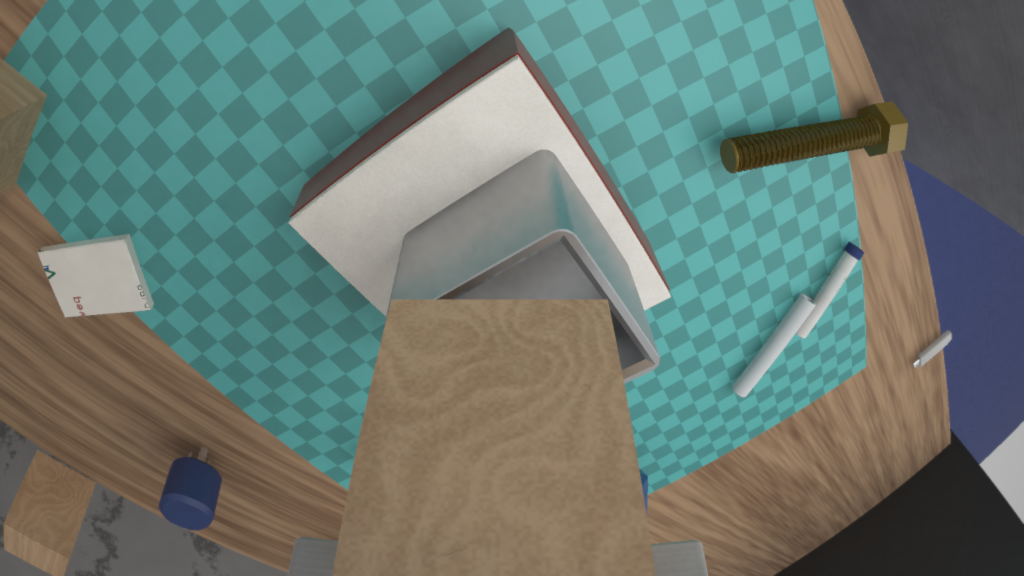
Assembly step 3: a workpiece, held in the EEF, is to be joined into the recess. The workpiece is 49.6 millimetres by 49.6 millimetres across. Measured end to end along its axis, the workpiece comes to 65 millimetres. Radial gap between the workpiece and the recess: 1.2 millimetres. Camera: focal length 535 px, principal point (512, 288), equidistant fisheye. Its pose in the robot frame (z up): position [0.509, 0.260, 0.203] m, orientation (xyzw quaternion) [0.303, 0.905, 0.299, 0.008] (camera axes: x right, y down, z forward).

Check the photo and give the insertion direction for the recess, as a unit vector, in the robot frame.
[-0.15, 0.00, -0.99]
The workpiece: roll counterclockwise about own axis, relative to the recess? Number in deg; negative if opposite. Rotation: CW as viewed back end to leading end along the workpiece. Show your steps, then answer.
Across its leading end, its midline runs from (406, 370) to (596, 370)
Matched to the recess, that would run from (427, 402) to (585, 333)
So it's rolled about 34° clockwise
So: -34
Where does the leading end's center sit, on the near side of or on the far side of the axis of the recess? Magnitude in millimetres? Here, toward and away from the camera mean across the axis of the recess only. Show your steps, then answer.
Leading end at (500, 371), recess at (528, 351)
Gap along the axis ≈ 12.5 mm
Pushed straight in, it lands at (499, 337)
Its miss has a component of 15.4 px to the near side
Scale that way ≈ 2.55 px/mm
Offset = 15.4 / 2.55 = 6.0 mm
So: 6.0 mm to the near side
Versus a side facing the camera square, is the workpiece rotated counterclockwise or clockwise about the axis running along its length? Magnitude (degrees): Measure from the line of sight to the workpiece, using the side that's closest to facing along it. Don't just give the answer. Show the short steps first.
Across its leading end, its midline runs from (406, 370) to (596, 370)
Square to the camera, that would run from (405, 368) to (595, 372)
So it's rolled about 2° counterclockwise
So: 2° counterclockwise
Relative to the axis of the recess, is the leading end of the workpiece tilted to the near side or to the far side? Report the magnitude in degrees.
1° to the near side
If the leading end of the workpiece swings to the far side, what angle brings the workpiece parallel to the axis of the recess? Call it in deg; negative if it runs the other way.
+1
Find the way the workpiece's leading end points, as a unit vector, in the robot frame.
[-0.20, 0.00, -0.98]
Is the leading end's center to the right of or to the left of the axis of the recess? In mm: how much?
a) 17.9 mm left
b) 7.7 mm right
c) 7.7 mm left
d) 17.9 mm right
c
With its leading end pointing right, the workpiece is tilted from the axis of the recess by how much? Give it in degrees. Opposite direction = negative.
+2
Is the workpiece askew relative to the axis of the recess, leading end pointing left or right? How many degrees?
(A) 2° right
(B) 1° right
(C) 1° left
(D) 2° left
A
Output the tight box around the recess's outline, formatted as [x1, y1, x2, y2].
[398, 244, 647, 428]
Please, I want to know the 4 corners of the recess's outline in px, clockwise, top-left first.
(398, 335), (561, 244), (647, 363), (503, 428)
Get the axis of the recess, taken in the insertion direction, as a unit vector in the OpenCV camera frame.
[-0.04, -0.62, 0.78]
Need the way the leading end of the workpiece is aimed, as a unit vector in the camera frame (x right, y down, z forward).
[0.00, -0.64, 0.77]
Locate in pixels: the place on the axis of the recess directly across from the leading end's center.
(531, 384)
